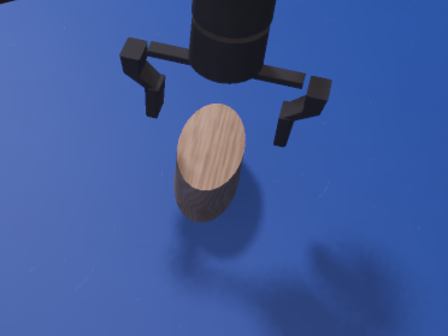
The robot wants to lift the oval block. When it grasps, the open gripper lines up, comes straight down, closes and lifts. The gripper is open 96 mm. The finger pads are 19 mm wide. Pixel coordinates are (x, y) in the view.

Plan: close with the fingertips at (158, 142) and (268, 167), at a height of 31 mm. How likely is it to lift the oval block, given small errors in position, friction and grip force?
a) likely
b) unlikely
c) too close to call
a
